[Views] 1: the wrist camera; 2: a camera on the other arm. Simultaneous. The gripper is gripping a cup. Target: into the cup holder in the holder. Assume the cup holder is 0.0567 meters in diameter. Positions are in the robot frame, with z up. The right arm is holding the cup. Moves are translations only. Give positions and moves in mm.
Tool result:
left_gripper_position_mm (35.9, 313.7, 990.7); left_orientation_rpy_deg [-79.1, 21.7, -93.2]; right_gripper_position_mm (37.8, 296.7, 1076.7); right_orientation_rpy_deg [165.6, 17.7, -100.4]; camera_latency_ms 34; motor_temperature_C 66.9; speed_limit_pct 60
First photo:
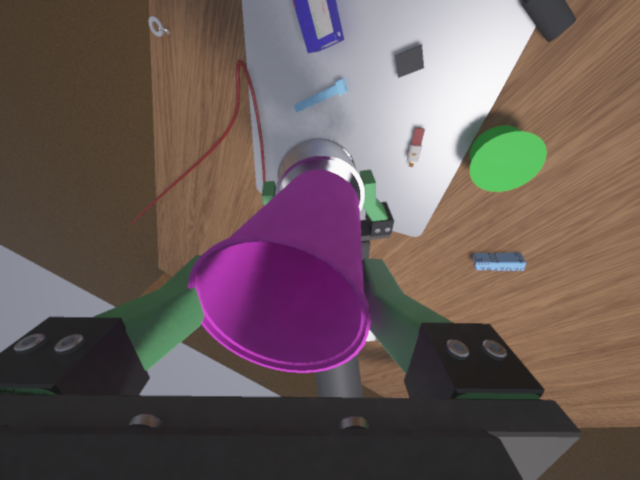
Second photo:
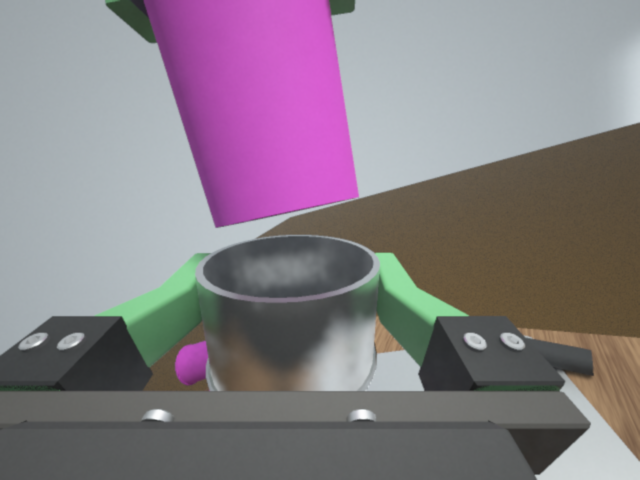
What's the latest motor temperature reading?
66.9 C
